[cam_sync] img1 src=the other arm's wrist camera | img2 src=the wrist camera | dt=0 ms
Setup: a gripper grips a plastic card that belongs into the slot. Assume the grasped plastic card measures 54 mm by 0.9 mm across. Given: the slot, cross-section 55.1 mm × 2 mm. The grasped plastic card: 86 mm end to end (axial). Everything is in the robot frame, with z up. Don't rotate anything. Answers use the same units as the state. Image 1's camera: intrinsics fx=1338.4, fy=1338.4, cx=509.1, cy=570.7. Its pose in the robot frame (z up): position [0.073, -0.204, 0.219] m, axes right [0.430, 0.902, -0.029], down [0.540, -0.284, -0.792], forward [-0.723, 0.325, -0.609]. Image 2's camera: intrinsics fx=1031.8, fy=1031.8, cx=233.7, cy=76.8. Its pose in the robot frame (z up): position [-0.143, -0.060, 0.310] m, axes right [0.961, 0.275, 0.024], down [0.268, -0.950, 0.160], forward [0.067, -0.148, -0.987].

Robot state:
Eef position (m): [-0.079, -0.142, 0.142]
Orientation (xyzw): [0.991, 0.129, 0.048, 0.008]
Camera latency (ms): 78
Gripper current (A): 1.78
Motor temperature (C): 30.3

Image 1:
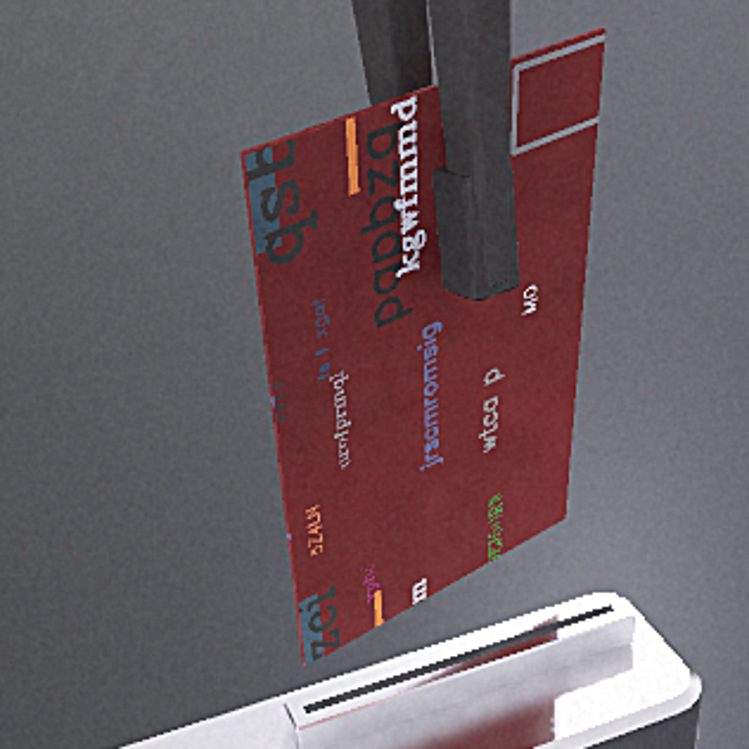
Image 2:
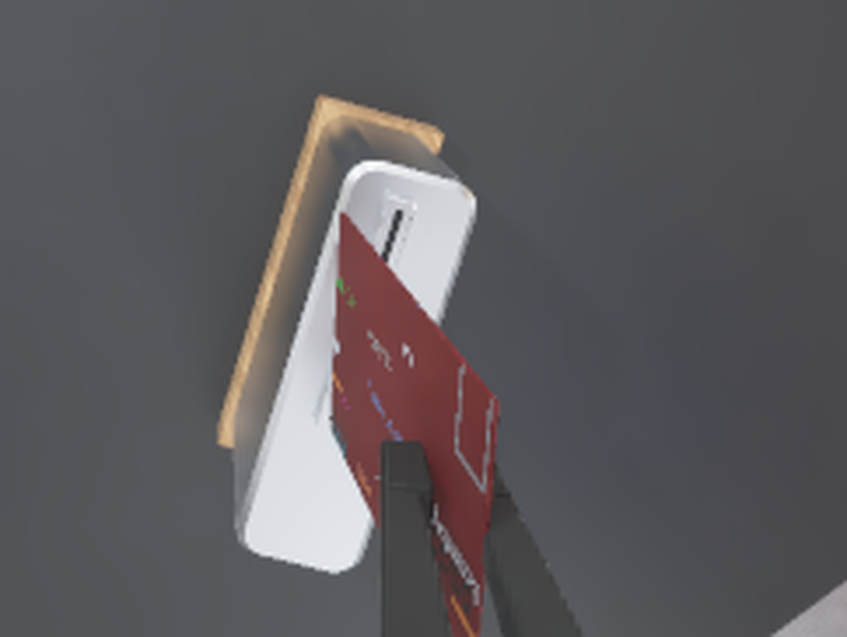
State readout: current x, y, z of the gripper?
[-0.079, -0.142, 0.142]
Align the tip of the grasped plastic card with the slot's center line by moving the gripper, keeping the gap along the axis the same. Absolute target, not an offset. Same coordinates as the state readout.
[-0.071, -0.142, 0.142]
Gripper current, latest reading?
1.78 A
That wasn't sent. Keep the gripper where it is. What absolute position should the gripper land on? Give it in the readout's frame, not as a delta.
[-0.079, -0.142, 0.142]
